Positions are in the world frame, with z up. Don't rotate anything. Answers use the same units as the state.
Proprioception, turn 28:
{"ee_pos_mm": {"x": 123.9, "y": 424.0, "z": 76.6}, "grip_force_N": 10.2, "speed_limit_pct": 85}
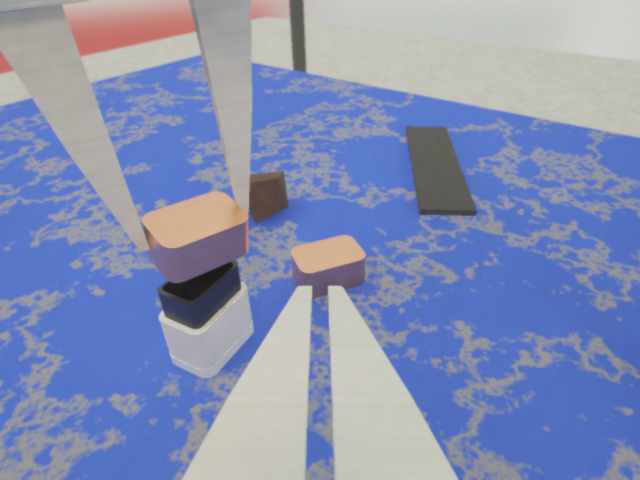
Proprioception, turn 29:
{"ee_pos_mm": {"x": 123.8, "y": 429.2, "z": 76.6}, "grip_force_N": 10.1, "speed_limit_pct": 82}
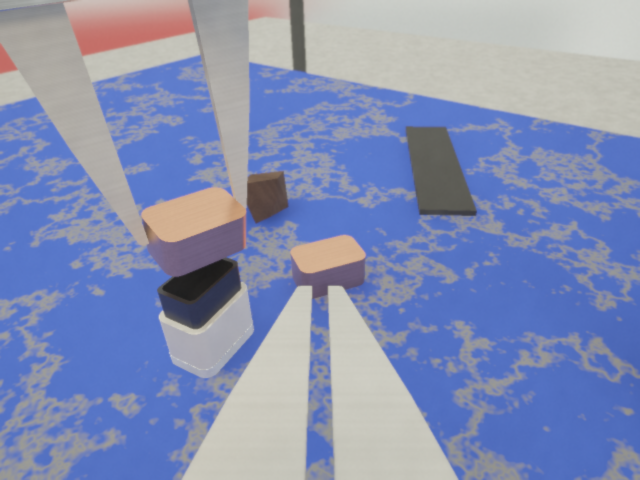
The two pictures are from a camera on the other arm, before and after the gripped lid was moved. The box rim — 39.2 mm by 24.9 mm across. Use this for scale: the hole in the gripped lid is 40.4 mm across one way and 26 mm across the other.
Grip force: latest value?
10.1 N

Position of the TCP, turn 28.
{"x": 123.9, "y": 424.0, "z": 76.6}

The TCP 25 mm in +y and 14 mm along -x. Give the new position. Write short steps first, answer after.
Now at {"x": 123.8, "y": 429.2, "z": 76.6}
Move by {"x": -14.0, "y": 25.0, "z": 0.0}
x: 123.8 - 14.0 = 109.8
y: 429.2 + 25.0 = 454.2
z: 76.6 + 0.0 = 76.6
Answer: {"x": 109.8, "y": 454.2, "z": 76.6}
